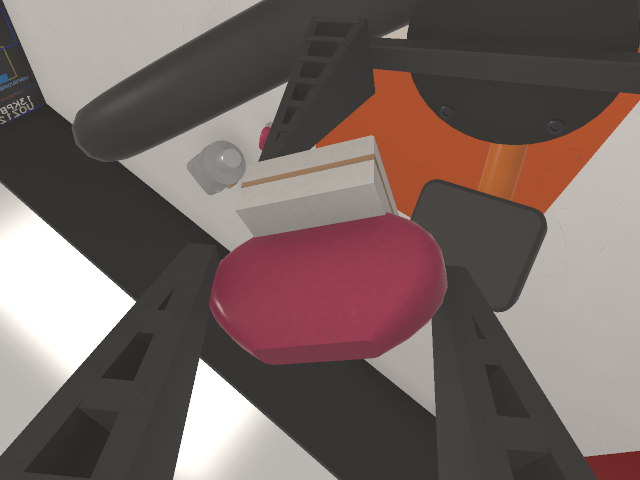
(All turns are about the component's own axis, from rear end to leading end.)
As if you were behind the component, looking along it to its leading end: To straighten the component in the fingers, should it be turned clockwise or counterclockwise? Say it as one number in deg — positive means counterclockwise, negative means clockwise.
-22

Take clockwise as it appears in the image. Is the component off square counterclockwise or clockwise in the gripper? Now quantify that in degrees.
22° counterclockwise

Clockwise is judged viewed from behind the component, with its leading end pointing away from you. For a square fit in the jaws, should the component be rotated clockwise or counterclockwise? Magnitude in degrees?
22° clockwise
